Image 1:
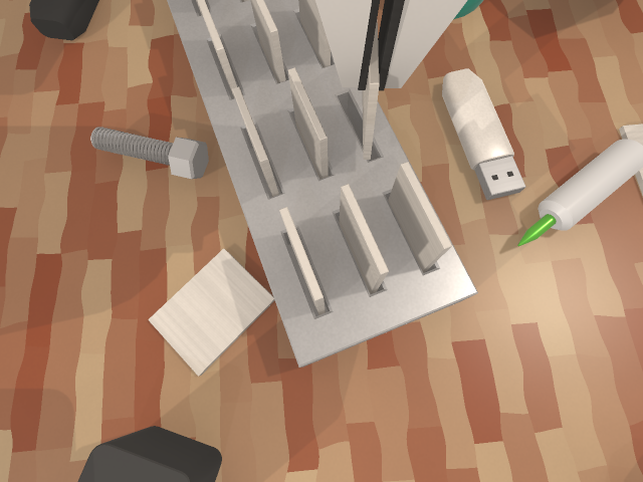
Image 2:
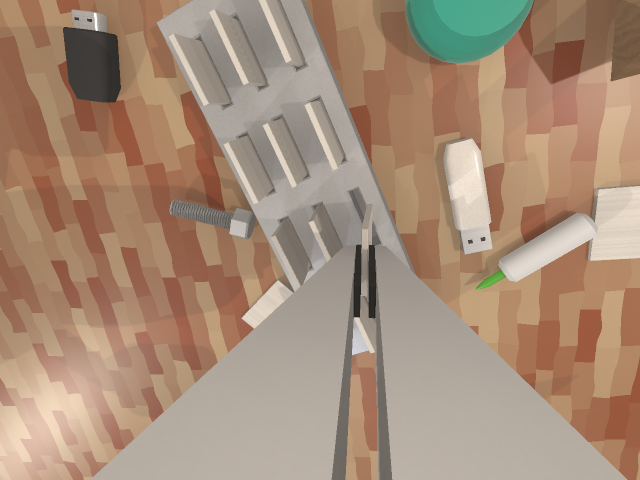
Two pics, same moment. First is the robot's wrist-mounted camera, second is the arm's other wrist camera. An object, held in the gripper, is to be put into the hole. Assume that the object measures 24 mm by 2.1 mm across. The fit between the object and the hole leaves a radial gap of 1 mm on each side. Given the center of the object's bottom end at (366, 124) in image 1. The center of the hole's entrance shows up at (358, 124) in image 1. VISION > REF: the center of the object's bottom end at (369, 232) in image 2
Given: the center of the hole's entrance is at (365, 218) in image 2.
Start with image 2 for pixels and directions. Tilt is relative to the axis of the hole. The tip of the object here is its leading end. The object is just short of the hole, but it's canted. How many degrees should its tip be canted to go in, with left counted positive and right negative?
+2°
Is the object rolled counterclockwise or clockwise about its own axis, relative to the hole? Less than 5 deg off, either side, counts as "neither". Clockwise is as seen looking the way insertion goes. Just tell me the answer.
clockwise
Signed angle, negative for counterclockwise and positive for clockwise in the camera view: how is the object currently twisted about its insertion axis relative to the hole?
23°
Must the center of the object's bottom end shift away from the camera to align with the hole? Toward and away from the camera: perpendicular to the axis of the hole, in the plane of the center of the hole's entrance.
no
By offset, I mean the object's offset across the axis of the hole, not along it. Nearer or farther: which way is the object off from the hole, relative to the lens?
Farther
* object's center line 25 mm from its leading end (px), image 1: (371, 62)
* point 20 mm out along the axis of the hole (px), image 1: (363, 80)
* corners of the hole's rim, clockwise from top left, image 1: (336, 94), (348, 90), (381, 155), (368, 160)
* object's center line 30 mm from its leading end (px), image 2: (364, 261)
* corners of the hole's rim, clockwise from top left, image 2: (348, 192), (357, 188), (381, 244), (372, 247)
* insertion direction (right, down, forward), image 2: [0.14, -0.36, 0.92]
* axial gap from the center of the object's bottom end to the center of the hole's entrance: 6 mm
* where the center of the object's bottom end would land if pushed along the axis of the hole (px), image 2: (369, 227)
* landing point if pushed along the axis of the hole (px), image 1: (364, 135)
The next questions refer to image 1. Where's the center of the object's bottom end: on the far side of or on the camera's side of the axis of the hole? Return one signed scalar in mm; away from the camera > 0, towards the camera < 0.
-4
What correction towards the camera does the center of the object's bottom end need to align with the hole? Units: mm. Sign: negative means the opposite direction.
-4
